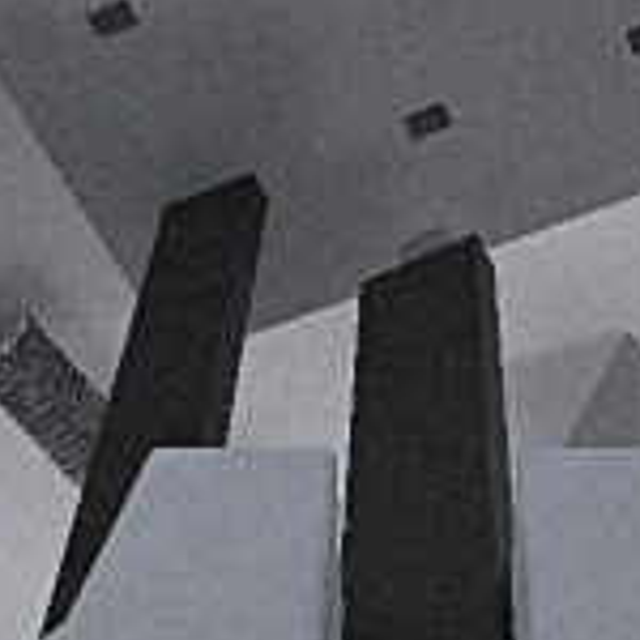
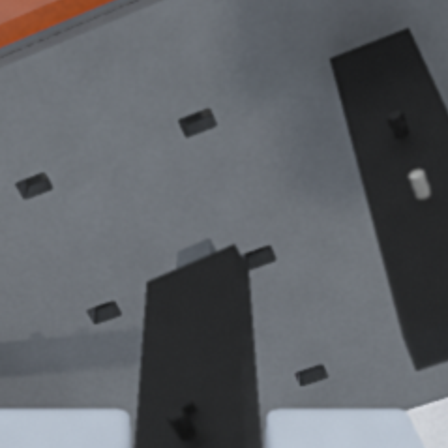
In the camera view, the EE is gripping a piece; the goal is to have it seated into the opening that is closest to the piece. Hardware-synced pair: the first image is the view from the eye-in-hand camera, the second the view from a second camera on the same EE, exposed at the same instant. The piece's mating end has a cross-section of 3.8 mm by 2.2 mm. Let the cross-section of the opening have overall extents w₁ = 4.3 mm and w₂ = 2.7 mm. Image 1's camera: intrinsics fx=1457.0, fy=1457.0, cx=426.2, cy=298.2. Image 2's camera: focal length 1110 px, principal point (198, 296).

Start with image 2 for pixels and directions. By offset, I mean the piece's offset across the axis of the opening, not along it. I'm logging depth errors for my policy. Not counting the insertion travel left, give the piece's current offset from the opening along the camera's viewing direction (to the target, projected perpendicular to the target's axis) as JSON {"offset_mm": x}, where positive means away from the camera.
{"offset_mm": 3}

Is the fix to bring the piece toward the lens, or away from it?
Toward the lens, 3 mm.
